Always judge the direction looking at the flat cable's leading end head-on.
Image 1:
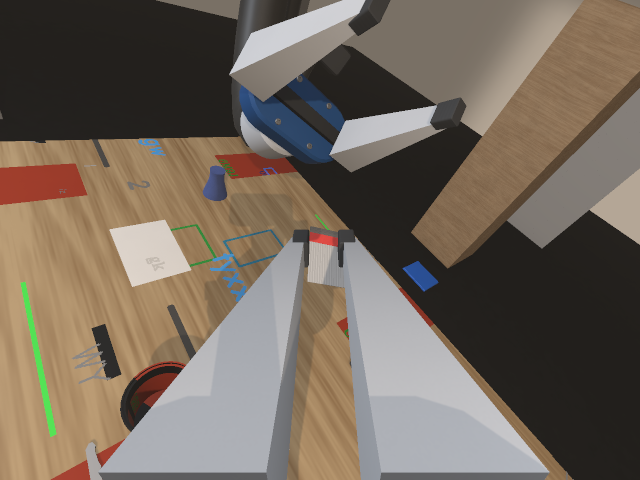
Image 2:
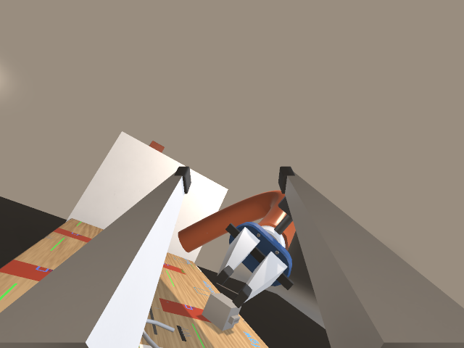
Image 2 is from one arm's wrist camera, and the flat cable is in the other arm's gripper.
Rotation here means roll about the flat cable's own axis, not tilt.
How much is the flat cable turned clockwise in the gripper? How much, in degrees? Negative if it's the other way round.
-19.4
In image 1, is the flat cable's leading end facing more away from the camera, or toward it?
away
